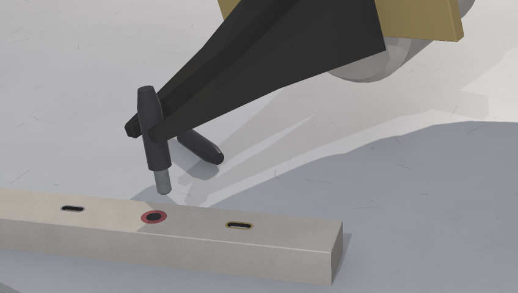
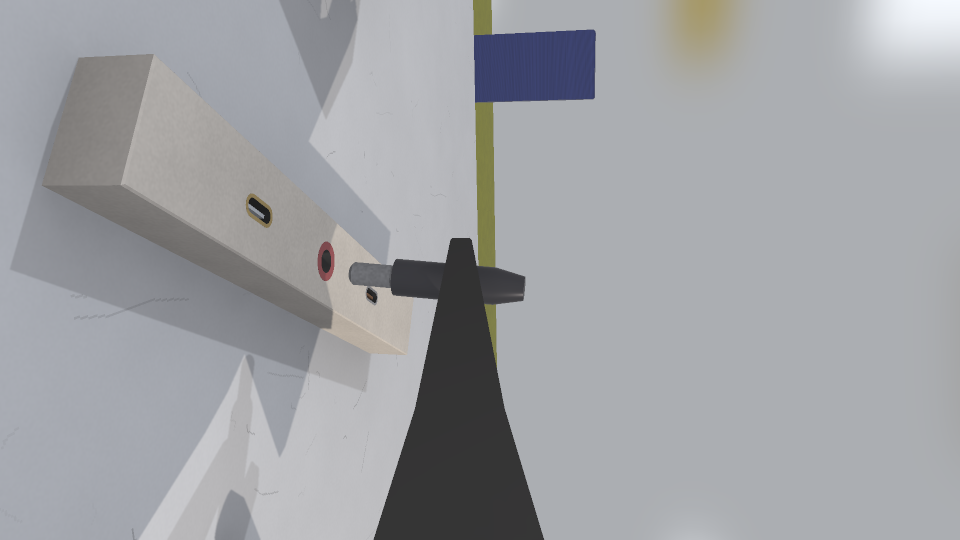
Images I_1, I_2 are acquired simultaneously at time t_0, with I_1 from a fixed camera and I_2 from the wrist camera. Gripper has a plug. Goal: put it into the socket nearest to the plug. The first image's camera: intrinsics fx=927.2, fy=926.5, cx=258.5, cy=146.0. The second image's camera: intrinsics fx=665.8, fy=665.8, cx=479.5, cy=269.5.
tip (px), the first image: (164, 192)
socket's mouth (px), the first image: (153, 216)
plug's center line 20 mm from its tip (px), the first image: (155, 143)
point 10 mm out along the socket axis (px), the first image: (151, 193)
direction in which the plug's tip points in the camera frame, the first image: [0.13, 0.91, 0.39]
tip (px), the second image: (351, 273)
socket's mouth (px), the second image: (326, 261)
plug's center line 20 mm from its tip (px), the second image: (432, 280)
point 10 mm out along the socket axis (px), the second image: (363, 262)
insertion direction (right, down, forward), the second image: [-0.98, -0.02, 0.20]
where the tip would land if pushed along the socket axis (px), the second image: (317, 272)
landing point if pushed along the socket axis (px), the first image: (167, 212)

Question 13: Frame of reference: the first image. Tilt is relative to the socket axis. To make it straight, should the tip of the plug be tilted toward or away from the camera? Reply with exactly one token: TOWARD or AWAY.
AWAY

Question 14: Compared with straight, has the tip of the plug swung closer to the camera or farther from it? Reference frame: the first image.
closer

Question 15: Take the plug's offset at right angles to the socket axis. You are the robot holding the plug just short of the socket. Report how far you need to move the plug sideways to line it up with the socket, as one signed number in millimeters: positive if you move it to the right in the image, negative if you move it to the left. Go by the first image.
-5 mm

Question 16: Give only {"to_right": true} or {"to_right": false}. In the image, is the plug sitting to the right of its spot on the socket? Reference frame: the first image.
{"to_right": true}

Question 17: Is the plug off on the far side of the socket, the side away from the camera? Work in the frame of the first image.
Yes

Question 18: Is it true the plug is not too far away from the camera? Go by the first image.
No

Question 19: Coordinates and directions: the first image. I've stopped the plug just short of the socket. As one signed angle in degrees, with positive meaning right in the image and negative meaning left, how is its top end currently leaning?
-4°

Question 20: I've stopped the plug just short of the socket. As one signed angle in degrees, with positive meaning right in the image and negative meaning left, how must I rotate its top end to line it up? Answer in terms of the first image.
4°

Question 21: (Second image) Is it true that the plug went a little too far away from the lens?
No

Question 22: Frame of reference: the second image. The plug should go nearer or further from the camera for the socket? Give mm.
Further, 5 mm.
